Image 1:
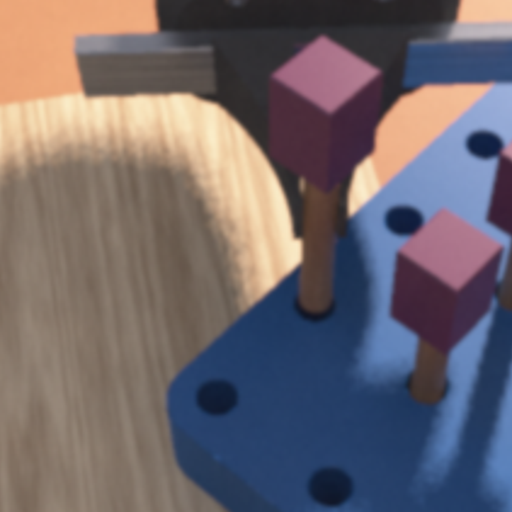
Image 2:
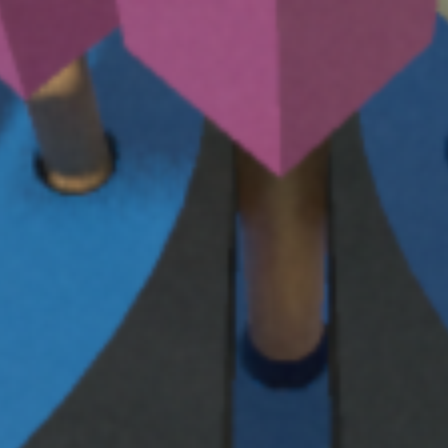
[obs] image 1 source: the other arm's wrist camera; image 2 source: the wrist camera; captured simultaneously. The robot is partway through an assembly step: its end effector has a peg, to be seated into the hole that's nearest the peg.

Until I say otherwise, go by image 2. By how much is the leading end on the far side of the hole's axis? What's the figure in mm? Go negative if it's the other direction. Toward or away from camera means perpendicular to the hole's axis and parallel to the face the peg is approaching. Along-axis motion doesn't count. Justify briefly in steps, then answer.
Image 2: leading end at [285, 330], hole at [285, 347]
Image 1: leading end at [315, 300], hole at [315, 304]
Let g be the gap along the axis, d the offset away from image 2's camera, and s the offset to the right in image 2
s ≈ 0.0 mm
In image 2 it looks 2.0 mm out along the axis: 0.37 g + 0.93 d = 2.0
In image 1 it looks 0.9 mm out along the axis: 0.57 g - 0.82 d - 0.06 s = 0.9
Solving: g = 3.0 mm, d = 1.0 mm
Answer: 1.0
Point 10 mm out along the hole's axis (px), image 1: [315, 281]
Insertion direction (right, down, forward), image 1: [0.00, 0.57, 0.82]
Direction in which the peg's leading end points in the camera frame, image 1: [-0.01, 0.57, 0.82]
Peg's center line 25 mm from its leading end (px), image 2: [283, 228]
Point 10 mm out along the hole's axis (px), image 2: [285, 312]
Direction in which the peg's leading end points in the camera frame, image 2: [0.01, 0.47, 0.88]
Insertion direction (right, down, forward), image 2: [0.00, 0.47, 0.88]
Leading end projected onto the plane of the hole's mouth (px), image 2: [285, 339]
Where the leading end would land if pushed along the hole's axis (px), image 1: [315, 307]
